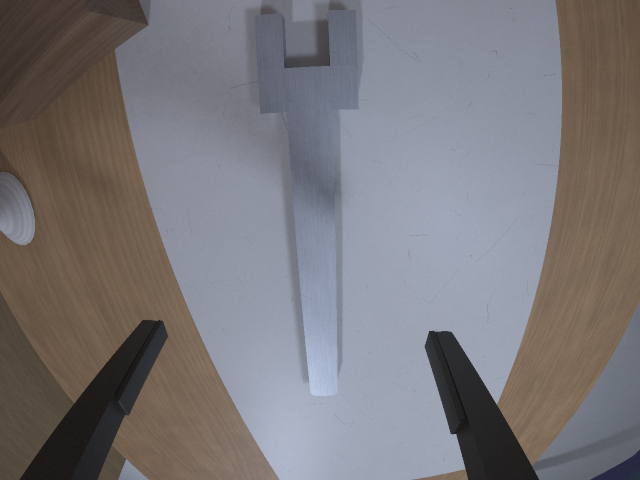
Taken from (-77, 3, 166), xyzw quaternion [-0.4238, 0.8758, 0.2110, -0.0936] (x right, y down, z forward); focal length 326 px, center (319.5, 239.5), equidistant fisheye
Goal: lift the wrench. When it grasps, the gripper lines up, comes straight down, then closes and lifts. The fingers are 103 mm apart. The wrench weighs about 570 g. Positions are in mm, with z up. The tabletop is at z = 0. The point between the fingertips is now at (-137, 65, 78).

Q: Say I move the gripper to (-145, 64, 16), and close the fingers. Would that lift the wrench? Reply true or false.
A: false

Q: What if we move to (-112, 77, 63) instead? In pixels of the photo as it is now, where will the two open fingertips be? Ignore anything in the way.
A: (126, 280) and (363, 291)

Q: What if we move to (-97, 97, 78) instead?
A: (69, 296) and (296, 318)

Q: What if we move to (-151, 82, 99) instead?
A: (153, 399) and (414, 415)

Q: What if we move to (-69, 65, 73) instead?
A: (56, 204) and (317, 202)

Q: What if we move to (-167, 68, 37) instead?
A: (236, 315) and (429, 319)

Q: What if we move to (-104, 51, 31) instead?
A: (172, 205) and (391, 208)

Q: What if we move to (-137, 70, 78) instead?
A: (161, 333) and (416, 344)
